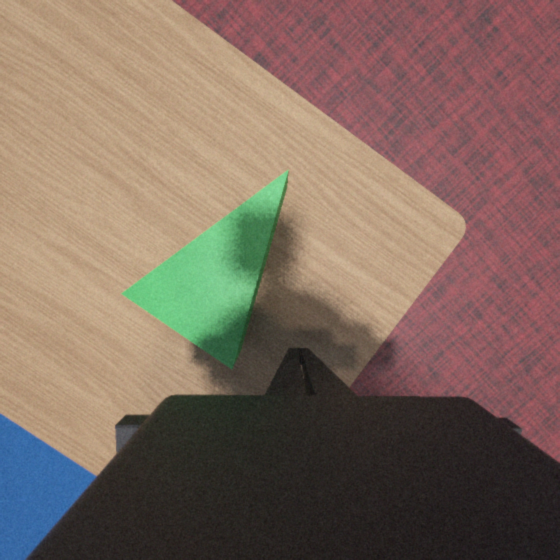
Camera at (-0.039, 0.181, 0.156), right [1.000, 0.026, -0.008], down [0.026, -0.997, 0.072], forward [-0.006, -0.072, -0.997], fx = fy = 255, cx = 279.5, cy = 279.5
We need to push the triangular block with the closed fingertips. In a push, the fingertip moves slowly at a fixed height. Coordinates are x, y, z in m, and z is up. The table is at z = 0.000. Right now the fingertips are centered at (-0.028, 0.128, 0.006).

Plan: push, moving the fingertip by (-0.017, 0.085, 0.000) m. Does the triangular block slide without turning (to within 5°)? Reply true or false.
false

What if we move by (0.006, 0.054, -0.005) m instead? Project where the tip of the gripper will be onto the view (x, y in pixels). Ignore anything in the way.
(309, 261)
